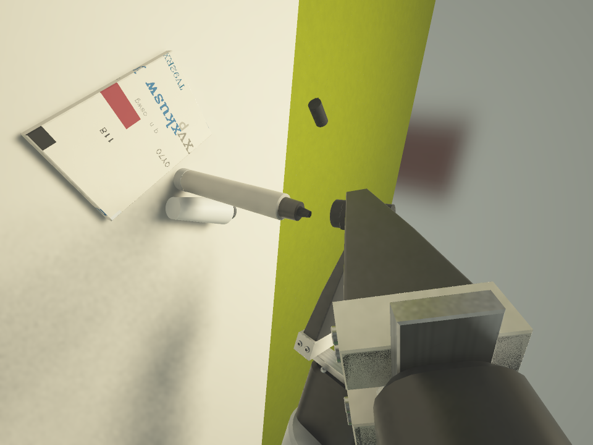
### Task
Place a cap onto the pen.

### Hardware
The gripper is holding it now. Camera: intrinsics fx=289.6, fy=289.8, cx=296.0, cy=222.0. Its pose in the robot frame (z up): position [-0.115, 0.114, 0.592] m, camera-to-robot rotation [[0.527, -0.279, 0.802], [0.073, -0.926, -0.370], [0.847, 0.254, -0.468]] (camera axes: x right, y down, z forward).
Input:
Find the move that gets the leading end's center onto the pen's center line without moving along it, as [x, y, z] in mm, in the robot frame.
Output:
[-6.7, -2.6, 0.0]
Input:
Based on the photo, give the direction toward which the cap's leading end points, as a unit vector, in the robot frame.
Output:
[-0.01, -0.14, -0.99]
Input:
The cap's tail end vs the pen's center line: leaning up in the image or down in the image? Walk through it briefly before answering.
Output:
Leading end at (335, 213)
10 mm back along its center line: (350, 215)
If it were straight, that would be at (350, 217)
The difference has a component of 2.1 px up in the image
At about 1.65 px/mm, that's 2.1 / 1.65 = 1.3 mm
Its tail end leans asin(1.3 / 10) = 7° that way, so its leading end points down in the image
Answer: Up
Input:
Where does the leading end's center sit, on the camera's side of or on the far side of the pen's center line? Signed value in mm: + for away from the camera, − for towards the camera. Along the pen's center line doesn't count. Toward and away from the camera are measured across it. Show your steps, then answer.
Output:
Leading end at (335, 213), pen at (310, 214)
Gap along the axis ≈ 14.3 mm
Pushed straight on, it lands at (315, 208)
Its miss has a component of 3.6 px away from the camera
Scale that way ≈ 0.67 px/mm
Offset = 3.6 / 0.67 = 5.4 mm
Answer: 5.4
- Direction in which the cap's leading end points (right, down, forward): [-0.85, -0.12, 0.51]
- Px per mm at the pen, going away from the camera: 0.7
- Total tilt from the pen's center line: 8 deg
